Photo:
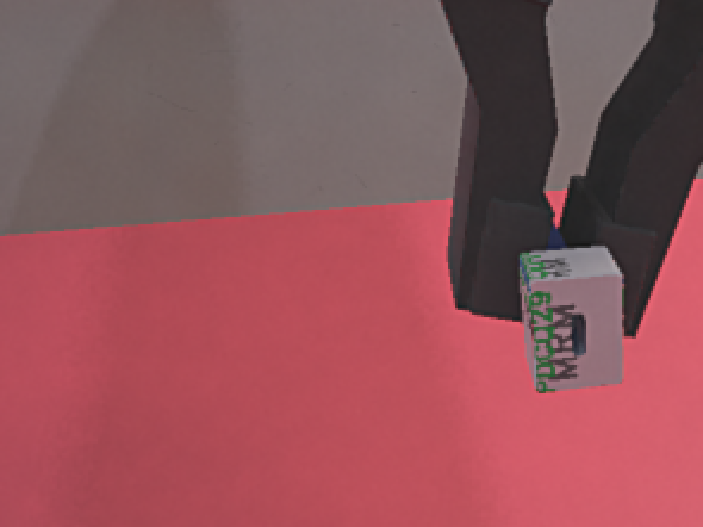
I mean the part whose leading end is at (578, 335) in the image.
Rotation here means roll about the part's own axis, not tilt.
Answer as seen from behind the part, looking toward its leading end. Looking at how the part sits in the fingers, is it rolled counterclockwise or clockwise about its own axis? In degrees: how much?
clockwise, 16 deg
